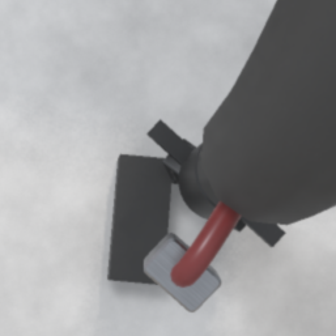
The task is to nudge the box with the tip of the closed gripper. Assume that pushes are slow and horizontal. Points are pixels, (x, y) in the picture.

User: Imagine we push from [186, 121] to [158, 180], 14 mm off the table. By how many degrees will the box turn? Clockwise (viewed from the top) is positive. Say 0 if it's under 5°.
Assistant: 0
